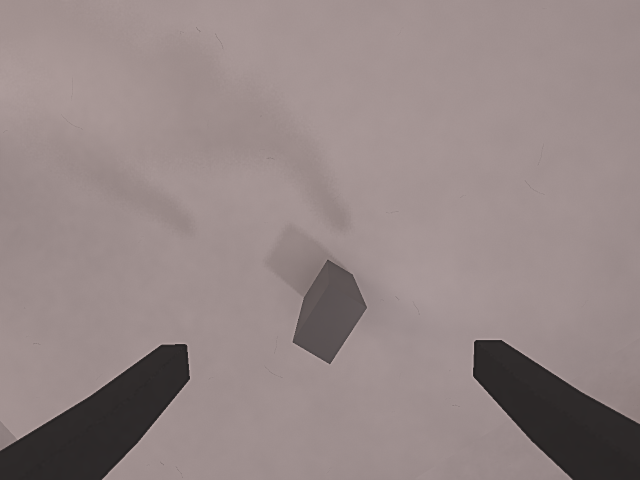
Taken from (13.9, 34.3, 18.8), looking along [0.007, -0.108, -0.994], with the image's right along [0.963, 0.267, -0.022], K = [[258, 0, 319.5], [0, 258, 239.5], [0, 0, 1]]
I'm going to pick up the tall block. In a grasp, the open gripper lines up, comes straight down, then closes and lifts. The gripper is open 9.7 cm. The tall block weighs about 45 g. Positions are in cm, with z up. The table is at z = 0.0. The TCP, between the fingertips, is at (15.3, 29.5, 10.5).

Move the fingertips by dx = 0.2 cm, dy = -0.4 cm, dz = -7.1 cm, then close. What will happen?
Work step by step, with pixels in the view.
Open fingertips: (250, 303) and (407, 300)
Their height above the table: 3.4 cm
Way in: clear.
The fingers overlap it by 3.3 cm from their tips.
Width at the pads: 3.3 cm
Once gripped, the pads press on it head-on.
Weight: about 45 g
Center of mass: (328, 301), 0.0 cm horizontally from the middle of where it's gripped
The pads can hold that.
Answer: It's held firmly, and lifts cleanly.

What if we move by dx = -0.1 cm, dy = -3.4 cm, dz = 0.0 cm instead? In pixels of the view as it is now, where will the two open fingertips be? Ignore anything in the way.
(165, 447) and (440, 446)

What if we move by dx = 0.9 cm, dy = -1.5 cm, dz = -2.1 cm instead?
(226, 369) and (453, 367)

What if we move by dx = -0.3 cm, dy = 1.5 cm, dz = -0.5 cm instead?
(196, 314) and (471, 310)

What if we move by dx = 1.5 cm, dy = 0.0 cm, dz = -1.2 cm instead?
(242, 354) and (493, 351)

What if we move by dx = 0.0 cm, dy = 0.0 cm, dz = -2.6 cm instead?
(219, 328) and (439, 325)

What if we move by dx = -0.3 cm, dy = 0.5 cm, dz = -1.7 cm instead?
(205, 325) and (446, 322)

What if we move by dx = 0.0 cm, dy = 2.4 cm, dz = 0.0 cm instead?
(203, 297) and (498, 292)

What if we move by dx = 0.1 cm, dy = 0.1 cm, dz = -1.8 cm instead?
(215, 336) and (452, 333)
